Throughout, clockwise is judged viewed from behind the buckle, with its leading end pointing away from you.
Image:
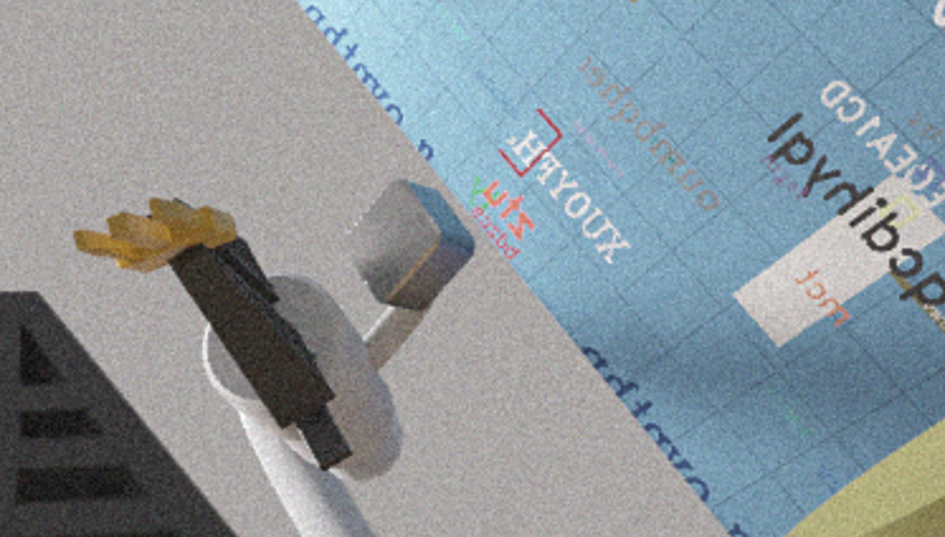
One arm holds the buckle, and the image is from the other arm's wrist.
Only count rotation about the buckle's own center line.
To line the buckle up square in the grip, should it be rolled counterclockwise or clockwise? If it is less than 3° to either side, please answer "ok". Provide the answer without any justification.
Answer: clockwise
